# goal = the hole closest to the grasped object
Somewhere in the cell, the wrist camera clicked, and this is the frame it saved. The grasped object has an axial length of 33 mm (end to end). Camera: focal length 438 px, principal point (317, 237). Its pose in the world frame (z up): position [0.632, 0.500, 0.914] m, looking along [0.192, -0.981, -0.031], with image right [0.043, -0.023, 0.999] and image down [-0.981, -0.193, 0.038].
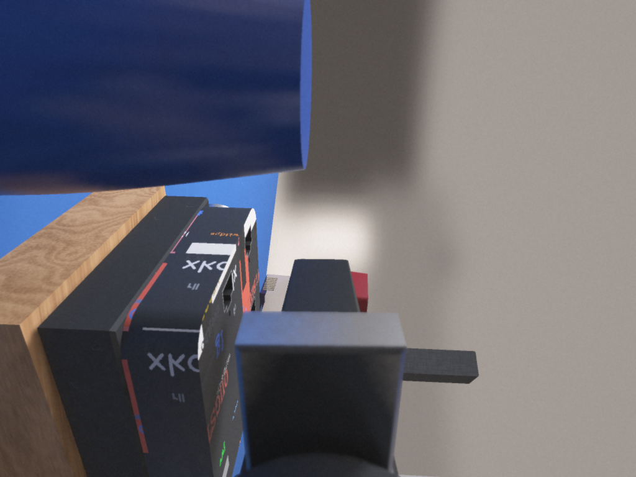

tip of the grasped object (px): (263, 292)
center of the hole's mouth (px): (227, 290)
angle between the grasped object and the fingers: 86 deg
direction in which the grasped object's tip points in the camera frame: [-0.99, -0.08, 0.06]
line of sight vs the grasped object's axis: 80 deg
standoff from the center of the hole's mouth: 0.0114 m
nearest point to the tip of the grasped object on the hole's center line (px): (263, 292)
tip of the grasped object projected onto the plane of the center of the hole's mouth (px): (228, 290)
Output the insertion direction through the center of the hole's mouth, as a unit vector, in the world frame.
[0.00, 0.00, -1.00]
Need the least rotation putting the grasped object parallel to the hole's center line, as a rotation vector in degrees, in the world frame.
[1, 3, 0]
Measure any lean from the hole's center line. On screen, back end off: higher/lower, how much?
Lower, 3°
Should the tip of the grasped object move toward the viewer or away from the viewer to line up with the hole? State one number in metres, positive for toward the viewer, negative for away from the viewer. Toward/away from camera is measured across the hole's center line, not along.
0.0002
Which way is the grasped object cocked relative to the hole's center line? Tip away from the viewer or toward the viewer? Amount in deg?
away, 1 deg
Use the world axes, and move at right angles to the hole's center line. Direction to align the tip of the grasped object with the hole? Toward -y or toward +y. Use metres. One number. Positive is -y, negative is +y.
-0.0001
